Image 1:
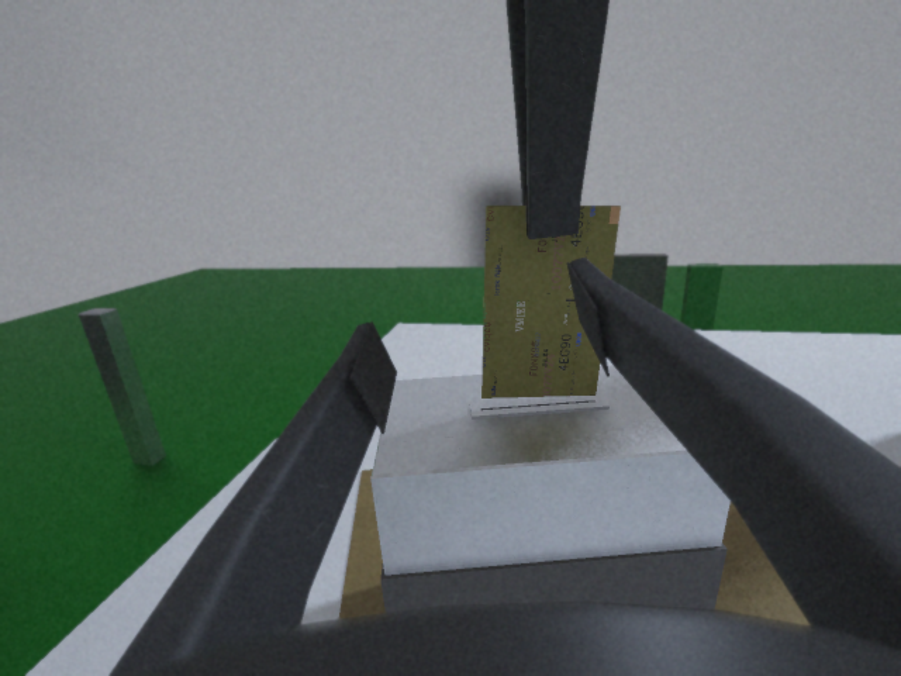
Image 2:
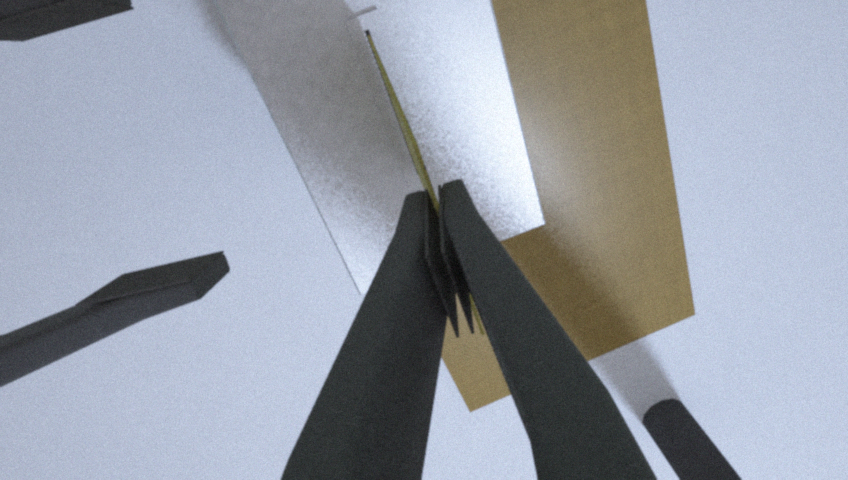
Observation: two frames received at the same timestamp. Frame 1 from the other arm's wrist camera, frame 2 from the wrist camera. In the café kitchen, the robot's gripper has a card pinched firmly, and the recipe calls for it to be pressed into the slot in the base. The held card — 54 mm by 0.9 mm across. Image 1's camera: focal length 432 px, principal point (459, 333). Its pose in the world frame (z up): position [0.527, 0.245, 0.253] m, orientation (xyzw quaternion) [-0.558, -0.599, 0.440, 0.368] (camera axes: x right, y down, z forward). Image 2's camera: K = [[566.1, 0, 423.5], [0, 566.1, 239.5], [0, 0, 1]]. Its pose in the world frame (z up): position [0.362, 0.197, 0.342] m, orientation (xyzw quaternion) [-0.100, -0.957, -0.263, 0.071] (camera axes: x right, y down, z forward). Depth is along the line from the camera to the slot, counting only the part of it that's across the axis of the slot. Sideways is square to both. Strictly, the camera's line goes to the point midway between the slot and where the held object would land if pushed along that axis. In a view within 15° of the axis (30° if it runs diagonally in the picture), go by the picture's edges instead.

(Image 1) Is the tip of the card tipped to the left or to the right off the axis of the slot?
Left
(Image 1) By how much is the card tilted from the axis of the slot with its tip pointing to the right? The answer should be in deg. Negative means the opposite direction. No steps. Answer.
-3
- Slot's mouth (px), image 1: (538, 405)
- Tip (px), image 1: (539, 396)
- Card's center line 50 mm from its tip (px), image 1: (547, 293)
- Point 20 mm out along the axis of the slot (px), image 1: (539, 366)
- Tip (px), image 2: (396, 112)
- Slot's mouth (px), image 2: (395, 107)
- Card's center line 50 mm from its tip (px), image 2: (423, 177)
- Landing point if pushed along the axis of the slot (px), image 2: (394, 108)
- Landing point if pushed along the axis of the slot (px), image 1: (538, 405)
